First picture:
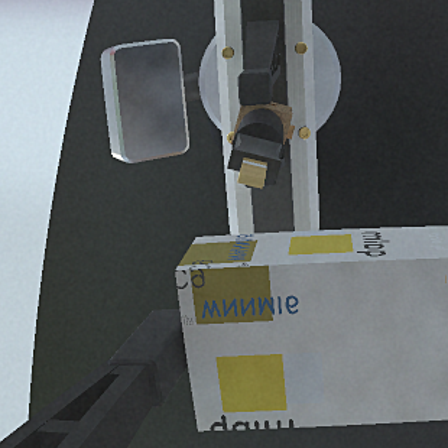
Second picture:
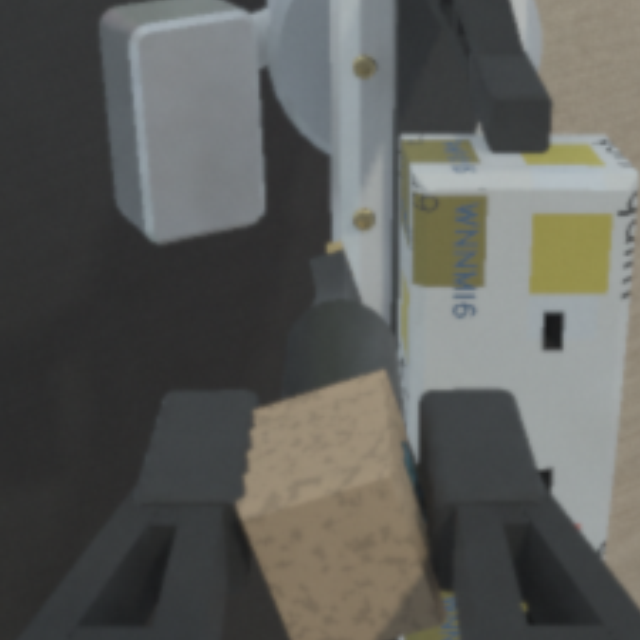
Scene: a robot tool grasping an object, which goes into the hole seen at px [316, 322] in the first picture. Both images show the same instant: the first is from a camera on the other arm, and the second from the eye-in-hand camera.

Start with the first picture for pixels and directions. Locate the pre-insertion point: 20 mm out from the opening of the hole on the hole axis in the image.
x=317, y=286
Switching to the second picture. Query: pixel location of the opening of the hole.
x=553, y=331
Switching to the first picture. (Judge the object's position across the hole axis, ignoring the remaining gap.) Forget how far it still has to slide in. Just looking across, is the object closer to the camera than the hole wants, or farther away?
closer
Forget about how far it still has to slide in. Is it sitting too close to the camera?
Yes
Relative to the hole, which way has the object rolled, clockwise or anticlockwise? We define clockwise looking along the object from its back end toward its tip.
Anticlockwise
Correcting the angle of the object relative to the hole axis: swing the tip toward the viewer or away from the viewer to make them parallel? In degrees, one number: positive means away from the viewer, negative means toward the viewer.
-1
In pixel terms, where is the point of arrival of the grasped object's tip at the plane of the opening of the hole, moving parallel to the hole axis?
x=250, y=181
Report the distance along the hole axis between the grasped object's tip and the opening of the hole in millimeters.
0 mm
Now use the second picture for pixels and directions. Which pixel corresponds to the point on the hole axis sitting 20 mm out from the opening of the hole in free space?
x=583, y=397
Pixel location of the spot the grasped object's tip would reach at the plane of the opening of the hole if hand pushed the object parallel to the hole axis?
x=340, y=257
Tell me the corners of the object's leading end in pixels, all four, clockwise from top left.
x=327, y=244, x=341, y=239, x=353, y=273, x=339, y=278
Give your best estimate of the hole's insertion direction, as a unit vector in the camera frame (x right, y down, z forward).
[0.01, -0.48, 0.88]
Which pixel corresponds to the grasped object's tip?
x=340, y=259
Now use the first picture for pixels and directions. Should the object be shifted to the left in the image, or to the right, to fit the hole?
It should be shifted to the right.
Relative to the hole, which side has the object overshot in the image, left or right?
Left
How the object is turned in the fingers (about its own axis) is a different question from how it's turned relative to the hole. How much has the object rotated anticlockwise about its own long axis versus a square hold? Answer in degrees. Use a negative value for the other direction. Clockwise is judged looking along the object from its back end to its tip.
18
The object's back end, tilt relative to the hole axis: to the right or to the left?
Left
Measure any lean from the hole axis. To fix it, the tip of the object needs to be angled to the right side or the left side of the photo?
It needs to be angled to the left side.
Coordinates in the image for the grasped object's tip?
x=251, y=181
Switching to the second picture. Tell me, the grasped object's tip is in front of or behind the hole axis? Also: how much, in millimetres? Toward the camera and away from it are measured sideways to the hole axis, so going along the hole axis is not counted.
In front, 18 mm
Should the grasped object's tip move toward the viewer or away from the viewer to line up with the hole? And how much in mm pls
Away, 18 mm
